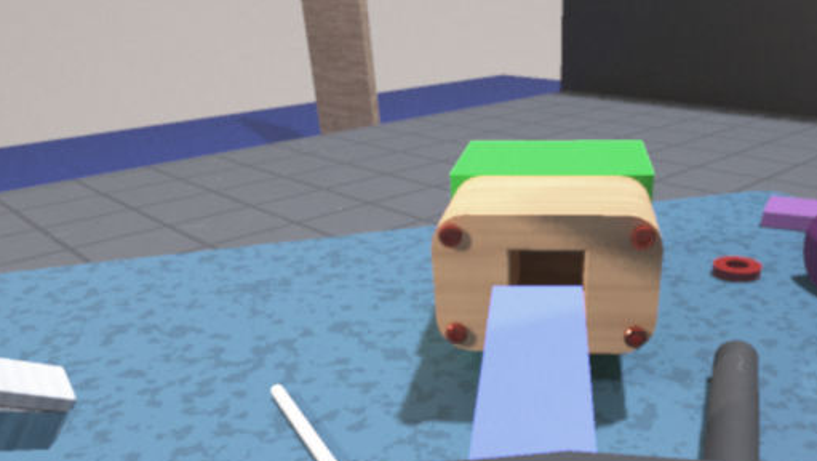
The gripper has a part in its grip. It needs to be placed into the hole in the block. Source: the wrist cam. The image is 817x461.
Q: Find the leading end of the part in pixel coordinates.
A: [537, 325]

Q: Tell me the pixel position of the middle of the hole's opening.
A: [547, 287]

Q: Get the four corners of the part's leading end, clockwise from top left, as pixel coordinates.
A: [493, 286], [582, 286], [578, 361], [496, 360]

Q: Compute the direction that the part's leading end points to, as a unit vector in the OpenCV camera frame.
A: [0.05, -0.57, 0.82]

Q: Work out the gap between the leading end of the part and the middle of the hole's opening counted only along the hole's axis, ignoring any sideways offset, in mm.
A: 45.9

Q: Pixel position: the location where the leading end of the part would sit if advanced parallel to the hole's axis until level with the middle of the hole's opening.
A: [546, 248]

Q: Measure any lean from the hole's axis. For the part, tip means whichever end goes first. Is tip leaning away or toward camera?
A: toward

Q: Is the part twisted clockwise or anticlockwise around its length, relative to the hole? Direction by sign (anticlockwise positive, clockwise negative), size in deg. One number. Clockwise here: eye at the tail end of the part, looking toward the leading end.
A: 0

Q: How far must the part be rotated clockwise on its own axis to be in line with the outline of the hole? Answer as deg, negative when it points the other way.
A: 0

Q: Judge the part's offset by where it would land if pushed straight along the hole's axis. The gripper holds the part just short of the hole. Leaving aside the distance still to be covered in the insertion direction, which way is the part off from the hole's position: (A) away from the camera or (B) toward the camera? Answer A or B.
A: B
